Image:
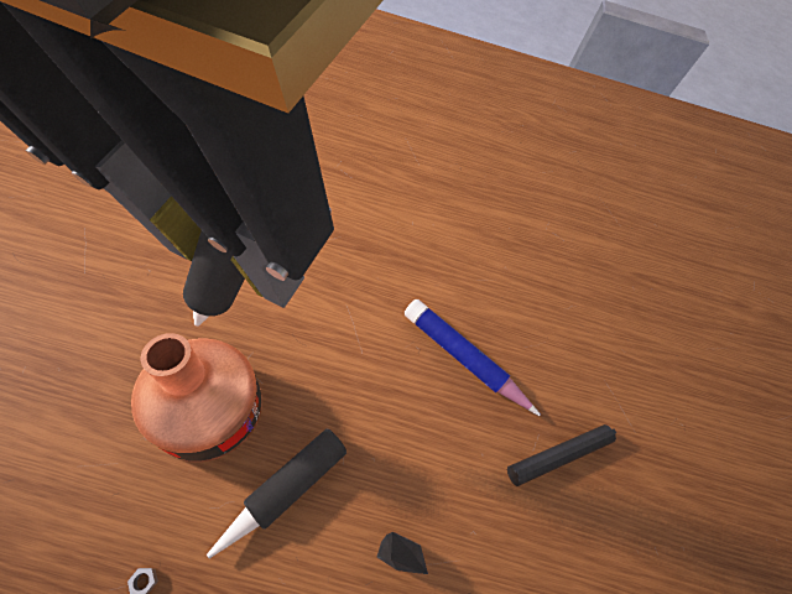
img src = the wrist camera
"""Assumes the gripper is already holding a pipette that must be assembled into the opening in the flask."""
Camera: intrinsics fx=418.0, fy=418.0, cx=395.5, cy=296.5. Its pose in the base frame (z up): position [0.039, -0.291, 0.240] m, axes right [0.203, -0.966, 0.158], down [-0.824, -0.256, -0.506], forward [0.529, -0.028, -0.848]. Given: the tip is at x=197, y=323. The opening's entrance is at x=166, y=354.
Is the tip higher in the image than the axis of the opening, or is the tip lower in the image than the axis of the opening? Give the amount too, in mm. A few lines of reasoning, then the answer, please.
Tip at x=197, y=323, opening at x=166, y=354
Gap along the axis ≈ 5.0 mm
Pushed straight in, it lands at x=200, y=329
Its miss has a component of 27.7 px toward the top of the picture
Scale that way ≈ 2.36 px/mm
Offset = 27.7 / 2.36 = 11.7 mm
Answer: higher, 11.7 mm

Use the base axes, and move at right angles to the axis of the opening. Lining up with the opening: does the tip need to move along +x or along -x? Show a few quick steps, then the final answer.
Move right ≈ -10.1 mm, along [0.21, -0.98, 0.00]
Move toward the bottom of the picture ≈ 11.7 mm, along [-0.98, -0.21, 0.00]
x: -10.1 × 0.21 + 11.7 × -0.98 = -13.6 mm
Answer: -x

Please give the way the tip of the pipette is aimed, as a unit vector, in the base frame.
[-0.11, 0.36, -0.93]

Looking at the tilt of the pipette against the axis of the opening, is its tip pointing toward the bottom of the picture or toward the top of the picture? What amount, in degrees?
down, 2°

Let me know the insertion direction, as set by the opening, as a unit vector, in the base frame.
[0.00, 0.00, -1.00]

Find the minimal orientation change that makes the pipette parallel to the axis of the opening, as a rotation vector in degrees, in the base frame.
[-21, -6, 0]

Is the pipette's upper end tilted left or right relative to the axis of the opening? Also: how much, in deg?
right, 22°

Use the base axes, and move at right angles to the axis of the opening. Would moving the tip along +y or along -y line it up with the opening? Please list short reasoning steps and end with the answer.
Move right ≈ -10.1 mm, along [0.21, -0.98, 0.00]
Move toward the bottom of the picture ≈ 11.7 mm, along [-0.98, -0.21, 0.00]
y: -10.1 × -0.98 + 11.7 × -0.21 = 7.4 mm
Answer: +y

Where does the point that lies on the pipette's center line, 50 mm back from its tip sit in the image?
x=224, y=256

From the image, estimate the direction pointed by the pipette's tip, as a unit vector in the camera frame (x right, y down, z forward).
[-0.51, 0.47, 0.72]

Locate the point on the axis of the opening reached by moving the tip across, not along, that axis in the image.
x=162, y=349

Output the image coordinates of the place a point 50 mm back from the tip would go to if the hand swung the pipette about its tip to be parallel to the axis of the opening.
x=156, y=248

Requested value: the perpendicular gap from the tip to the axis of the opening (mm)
15.5 mm
